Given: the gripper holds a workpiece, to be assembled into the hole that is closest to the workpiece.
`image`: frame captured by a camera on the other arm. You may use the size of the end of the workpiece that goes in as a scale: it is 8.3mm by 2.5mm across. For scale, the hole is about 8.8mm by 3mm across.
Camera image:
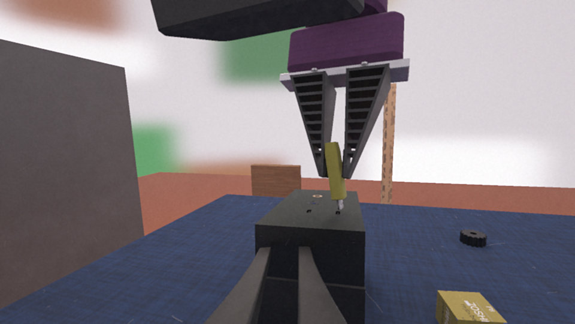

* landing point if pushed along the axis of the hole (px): [340, 212]
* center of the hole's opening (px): [337, 212]
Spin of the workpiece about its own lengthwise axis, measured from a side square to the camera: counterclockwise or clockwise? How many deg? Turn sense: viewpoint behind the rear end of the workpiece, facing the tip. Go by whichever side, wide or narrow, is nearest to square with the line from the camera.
Can't tell exactly from this view: probably between 46° clockwise and 9° clockwise. A closer look or another angle would help.
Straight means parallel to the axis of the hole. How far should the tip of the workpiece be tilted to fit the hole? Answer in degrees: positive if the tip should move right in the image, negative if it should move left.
-8°
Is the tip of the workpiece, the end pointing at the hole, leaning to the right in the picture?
Yes
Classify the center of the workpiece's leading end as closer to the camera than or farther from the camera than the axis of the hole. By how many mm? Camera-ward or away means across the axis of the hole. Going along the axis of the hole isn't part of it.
Hard to tell from this view: somewhere between 5 mm closer and 6 mm farther. I'd look again from closer, or from another side.
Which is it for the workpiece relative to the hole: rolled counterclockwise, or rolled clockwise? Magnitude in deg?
Unclear from this view: somewhere between 42° clockwise and 5° clockwise. I'd look again from closer, or from another side.
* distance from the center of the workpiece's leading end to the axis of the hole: 2 mm
